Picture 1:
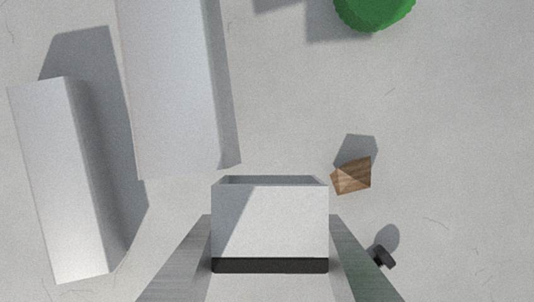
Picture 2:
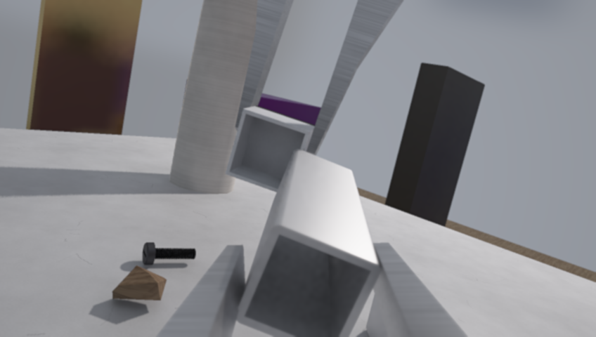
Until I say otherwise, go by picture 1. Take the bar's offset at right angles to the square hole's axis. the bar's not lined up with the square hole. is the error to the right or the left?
to the left

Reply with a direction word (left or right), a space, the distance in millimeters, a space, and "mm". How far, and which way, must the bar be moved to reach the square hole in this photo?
right 25.7 mm

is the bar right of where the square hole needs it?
no

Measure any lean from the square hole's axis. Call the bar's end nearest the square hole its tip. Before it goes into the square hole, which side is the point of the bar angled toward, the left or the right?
It's angled toward the right.

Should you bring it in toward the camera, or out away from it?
In toward the camera

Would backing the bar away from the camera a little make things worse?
Yes
